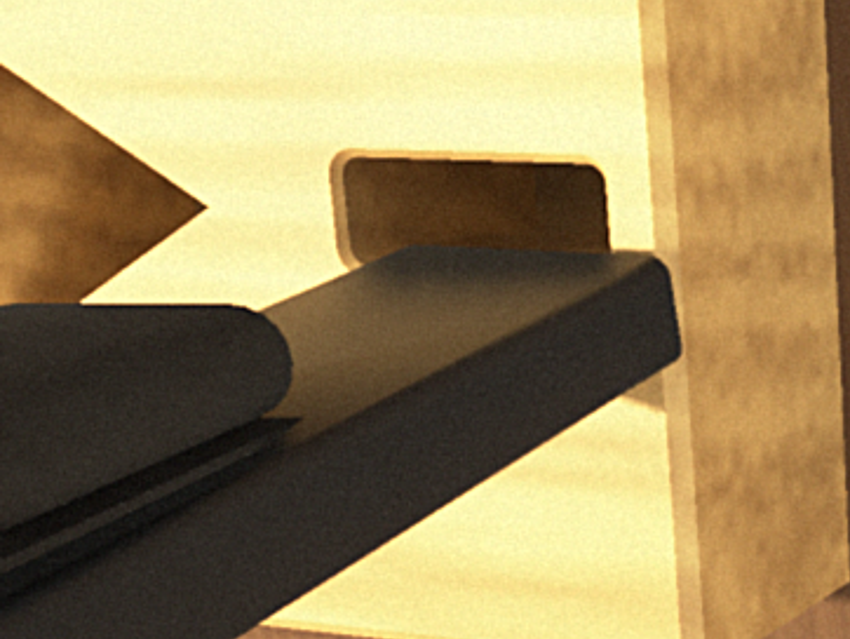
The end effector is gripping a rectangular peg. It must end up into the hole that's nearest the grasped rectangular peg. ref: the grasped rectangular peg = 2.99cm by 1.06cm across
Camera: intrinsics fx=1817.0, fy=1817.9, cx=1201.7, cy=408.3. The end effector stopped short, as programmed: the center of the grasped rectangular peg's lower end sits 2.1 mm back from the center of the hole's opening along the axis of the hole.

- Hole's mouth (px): (468, 217)
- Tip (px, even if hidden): (545, 300)
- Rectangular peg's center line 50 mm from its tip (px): (121, 519)
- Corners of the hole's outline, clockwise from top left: (333, 156), (599, 164), (608, 279), (345, 266)
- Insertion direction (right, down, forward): [0.28, -0.21, 0.94]
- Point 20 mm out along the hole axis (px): (318, 243)
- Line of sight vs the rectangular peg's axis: 41°
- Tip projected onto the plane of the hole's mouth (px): (559, 297)
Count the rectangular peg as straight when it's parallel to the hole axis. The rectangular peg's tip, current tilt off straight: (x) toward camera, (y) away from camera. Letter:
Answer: x
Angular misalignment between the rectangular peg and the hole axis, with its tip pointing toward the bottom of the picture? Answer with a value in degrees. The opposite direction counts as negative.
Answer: -9
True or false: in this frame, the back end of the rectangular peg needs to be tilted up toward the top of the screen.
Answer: True
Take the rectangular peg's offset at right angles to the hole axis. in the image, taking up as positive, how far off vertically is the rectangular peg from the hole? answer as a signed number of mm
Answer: -9 mm
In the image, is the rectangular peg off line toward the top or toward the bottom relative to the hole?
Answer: Toward the bottom
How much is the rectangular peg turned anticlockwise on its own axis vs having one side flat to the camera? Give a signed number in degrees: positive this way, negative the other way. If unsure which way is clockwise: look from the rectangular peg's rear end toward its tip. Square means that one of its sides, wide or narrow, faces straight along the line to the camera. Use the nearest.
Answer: -25
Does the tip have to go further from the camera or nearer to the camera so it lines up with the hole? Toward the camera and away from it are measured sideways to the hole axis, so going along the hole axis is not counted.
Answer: Further
